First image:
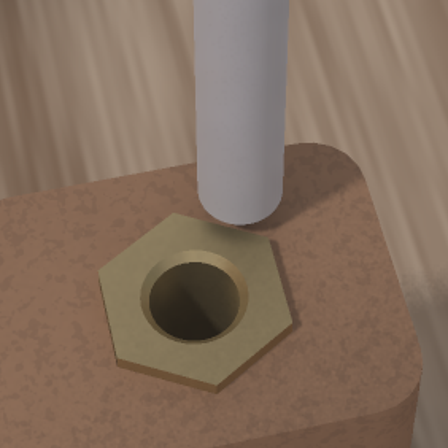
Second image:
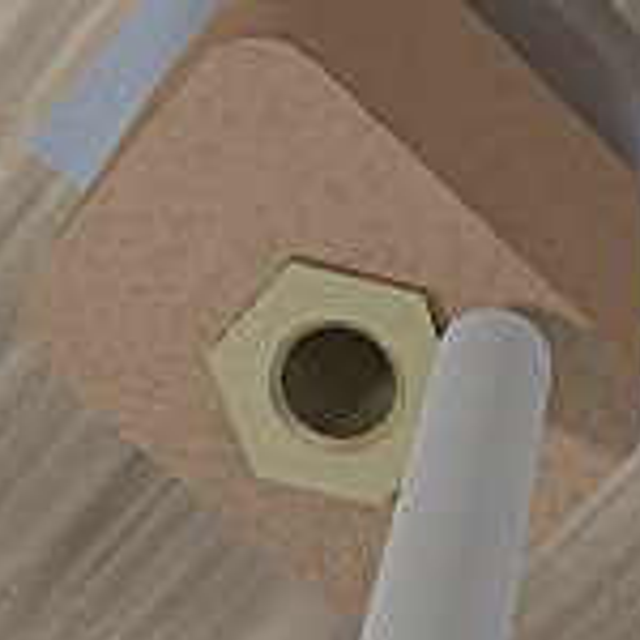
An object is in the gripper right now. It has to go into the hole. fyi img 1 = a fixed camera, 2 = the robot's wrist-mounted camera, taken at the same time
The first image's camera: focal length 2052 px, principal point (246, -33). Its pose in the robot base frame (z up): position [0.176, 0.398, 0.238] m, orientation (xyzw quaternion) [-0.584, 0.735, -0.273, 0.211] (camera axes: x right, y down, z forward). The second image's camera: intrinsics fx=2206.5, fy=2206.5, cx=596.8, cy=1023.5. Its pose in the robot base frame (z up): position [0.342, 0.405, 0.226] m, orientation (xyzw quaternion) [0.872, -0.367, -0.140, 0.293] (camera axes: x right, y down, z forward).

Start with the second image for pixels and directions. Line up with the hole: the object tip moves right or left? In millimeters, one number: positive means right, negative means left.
-11
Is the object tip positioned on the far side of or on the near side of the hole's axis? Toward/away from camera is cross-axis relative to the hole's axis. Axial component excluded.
near side
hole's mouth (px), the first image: (194, 296)
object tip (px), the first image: (240, 188)
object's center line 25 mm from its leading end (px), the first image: (241, 35)
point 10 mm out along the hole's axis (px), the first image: (193, 239)
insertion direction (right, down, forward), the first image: [-0.01, 0.65, 0.76]
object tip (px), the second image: (493, 364)
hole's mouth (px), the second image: (337, 388)
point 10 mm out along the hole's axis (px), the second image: (320, 441)
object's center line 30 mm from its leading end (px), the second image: (455, 545)
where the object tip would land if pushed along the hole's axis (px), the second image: (495, 356)
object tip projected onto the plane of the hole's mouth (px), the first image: (240, 197)
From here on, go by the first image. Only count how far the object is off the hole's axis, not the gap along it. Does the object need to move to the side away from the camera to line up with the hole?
No
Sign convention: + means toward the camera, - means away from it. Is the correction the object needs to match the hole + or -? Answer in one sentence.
The correction is +.
